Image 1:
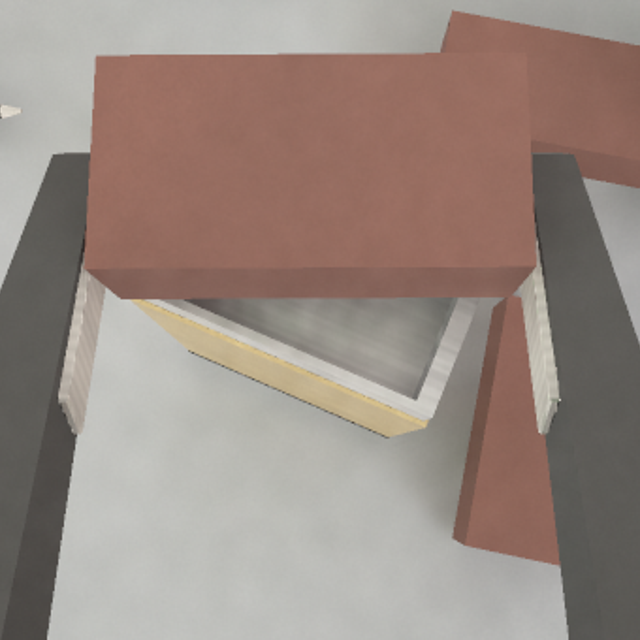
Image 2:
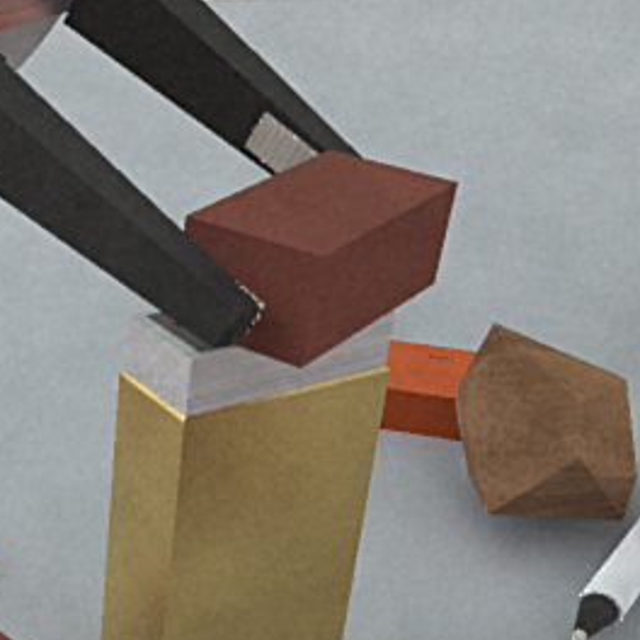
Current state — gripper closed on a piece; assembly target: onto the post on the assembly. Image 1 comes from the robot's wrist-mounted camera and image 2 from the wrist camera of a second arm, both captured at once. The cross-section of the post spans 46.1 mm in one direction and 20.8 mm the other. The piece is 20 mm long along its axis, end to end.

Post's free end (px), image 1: (305, 280)
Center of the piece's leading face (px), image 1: (315, 203)
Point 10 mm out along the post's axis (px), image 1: (304, 267)
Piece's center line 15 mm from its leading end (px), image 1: (311, 171)
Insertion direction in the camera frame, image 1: [-0.02, 0.21, 0.98]
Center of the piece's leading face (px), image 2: (306, 304)
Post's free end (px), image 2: (261, 313)
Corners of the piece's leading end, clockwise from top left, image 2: (171, 324), (311, 248), (434, 285), (301, 369)
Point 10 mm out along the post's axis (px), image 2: (267, 264)
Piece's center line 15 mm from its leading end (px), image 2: (321, 226)
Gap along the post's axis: 5.1 mm
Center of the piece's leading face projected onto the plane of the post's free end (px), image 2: (303, 329)
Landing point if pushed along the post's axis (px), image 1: (315, 211)
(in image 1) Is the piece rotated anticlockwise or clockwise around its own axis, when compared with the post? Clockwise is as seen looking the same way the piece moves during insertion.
Anticlockwise
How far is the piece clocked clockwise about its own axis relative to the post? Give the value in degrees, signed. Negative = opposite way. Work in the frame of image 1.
-23
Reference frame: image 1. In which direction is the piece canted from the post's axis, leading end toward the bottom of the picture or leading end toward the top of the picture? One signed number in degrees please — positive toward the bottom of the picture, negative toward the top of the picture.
+2
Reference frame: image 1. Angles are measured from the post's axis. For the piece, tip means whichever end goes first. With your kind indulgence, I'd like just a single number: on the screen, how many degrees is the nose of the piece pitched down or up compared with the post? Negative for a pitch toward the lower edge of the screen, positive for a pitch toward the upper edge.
-2°
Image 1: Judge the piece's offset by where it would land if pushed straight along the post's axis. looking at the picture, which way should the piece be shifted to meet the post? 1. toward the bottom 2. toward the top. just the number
1
